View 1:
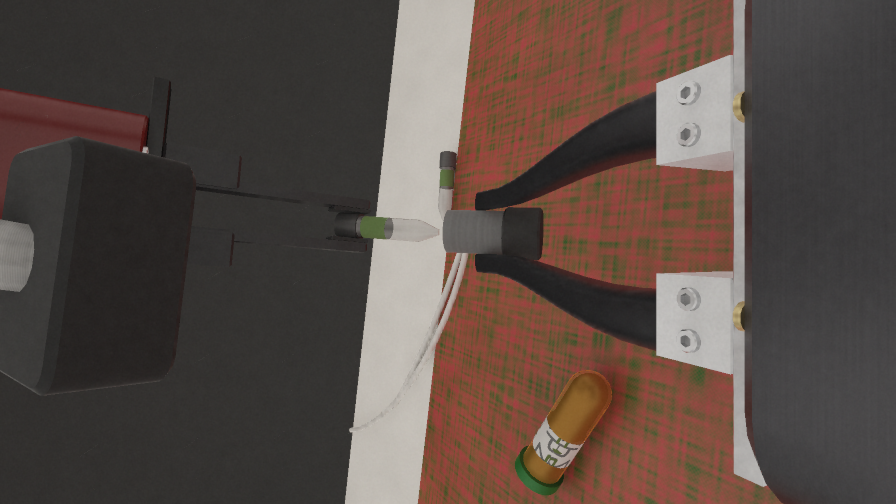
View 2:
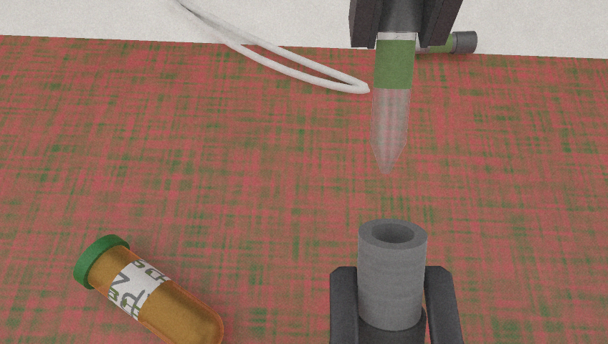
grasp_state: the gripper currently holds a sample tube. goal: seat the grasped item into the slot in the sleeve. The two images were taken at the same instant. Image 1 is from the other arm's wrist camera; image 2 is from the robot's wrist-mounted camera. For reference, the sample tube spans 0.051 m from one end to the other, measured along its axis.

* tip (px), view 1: (438, 232)
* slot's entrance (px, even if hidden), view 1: (448, 231)
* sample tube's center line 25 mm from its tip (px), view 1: (388, 228)
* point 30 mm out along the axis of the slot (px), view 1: (380, 228)
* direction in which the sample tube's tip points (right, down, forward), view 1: [0.95, 0.08, -0.31]
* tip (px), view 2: (385, 172)
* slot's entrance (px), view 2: (392, 232)
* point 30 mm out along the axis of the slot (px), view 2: (398, 117)
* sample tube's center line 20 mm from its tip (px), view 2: (390, 104)
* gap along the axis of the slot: 9.8 mm
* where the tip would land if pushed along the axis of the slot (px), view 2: (383, 203)
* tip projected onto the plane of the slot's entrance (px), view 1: (459, 233)
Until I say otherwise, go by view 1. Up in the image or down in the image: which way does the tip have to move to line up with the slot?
up
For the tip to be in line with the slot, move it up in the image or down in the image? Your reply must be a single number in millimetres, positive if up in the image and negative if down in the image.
0.7
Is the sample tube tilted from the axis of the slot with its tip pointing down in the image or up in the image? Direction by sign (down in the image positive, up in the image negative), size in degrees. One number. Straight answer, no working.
2
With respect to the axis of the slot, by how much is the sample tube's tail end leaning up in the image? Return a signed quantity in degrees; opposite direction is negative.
2
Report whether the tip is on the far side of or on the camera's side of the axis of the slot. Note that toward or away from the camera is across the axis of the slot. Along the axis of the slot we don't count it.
far side
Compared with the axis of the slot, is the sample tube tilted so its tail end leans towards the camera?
no
